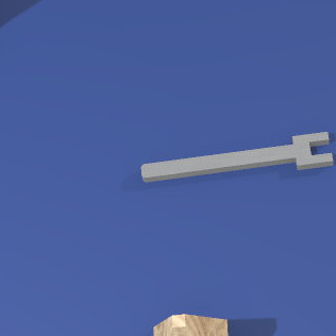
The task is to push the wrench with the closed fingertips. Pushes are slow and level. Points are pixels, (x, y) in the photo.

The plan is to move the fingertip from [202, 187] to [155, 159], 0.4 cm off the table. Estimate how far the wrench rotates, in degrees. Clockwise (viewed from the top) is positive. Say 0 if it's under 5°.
16

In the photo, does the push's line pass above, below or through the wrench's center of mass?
Below it

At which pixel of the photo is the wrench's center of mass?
[245, 159]

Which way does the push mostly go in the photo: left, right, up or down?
left
